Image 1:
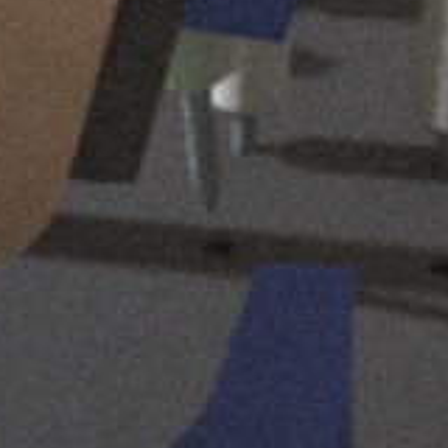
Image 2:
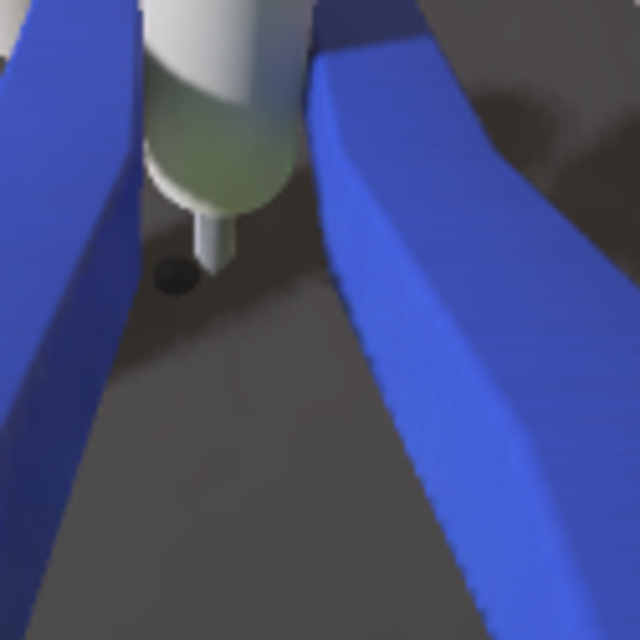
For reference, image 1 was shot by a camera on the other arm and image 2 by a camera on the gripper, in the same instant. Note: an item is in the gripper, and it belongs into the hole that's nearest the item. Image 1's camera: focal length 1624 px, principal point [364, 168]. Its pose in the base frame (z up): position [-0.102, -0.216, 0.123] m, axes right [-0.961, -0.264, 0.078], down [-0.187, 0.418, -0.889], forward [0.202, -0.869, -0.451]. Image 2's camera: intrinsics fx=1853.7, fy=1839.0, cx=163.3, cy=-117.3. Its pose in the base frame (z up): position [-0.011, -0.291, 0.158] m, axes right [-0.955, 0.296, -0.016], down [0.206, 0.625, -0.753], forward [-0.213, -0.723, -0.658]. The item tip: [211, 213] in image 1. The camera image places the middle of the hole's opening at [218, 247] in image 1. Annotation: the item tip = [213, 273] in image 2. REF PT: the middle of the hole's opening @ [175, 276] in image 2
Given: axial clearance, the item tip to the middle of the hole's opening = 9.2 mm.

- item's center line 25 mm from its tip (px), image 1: [192, 47]
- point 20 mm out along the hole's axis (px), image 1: [224, 111]
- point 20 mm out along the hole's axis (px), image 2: [172, 136]
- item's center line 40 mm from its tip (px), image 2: [225, 38]
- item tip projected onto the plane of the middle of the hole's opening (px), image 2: [213, 334]
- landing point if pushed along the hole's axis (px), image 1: [208, 276]
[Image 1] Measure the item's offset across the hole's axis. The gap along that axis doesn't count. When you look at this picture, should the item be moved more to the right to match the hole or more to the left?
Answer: right
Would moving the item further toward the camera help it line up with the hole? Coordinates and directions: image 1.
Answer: No
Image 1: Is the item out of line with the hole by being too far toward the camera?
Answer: Yes
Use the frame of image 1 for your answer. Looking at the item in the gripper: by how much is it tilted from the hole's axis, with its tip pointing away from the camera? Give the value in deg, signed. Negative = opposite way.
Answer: +11
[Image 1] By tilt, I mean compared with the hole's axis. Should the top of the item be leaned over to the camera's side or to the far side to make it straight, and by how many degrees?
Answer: To the far side, 11 degrees.
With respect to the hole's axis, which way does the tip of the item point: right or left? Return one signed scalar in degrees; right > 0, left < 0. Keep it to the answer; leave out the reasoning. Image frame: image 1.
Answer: +7
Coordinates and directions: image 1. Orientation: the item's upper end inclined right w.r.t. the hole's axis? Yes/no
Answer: no
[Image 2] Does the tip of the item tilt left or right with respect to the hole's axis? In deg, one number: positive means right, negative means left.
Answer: -1
